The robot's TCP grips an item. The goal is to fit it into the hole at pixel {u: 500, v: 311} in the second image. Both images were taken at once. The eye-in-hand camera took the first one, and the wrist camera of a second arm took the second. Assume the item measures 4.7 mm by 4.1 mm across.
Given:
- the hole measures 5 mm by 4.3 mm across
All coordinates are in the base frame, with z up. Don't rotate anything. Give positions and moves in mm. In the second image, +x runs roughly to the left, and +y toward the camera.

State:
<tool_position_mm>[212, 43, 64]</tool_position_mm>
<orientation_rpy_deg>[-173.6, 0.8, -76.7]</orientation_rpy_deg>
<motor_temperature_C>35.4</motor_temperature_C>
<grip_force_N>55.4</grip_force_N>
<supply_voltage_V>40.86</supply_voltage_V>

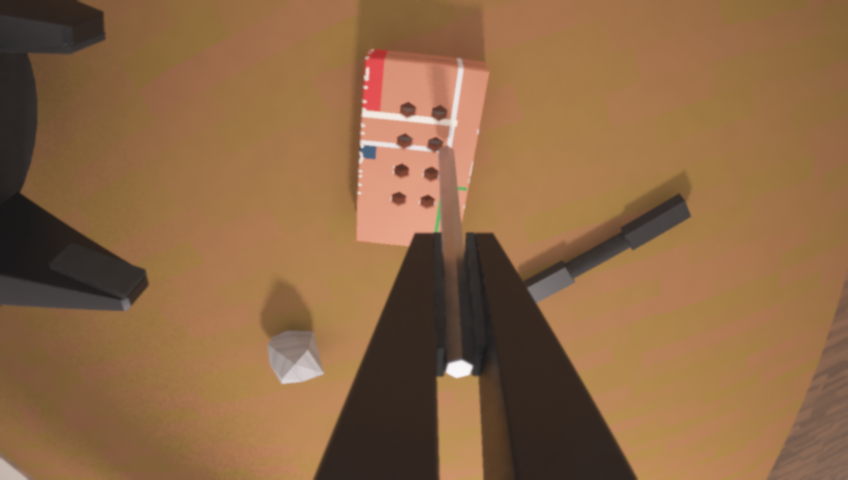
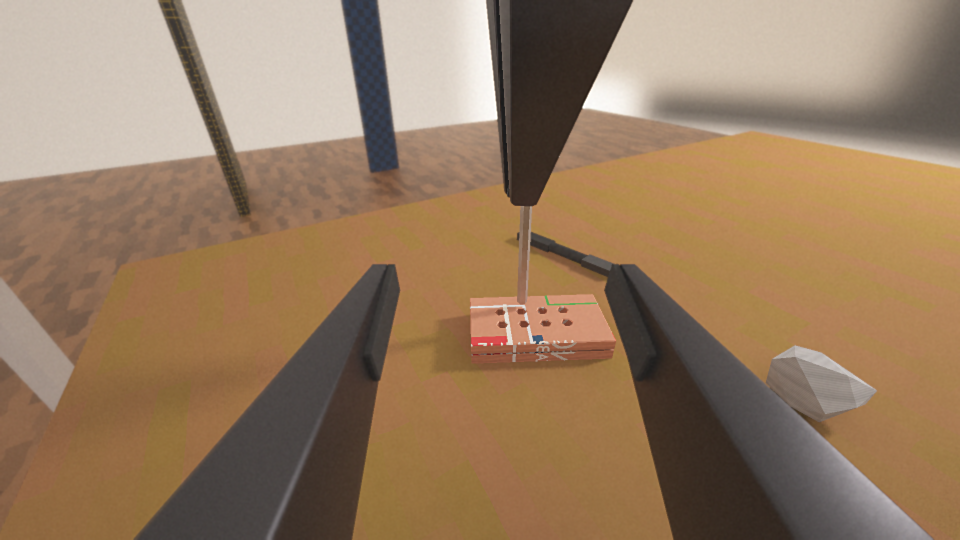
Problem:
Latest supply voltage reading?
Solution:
40.86 V
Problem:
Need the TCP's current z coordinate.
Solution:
64 mm
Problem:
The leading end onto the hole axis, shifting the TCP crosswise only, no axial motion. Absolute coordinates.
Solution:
[222, 47, 64]
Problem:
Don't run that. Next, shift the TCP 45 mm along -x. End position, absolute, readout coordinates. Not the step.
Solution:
[167, 43, 64]
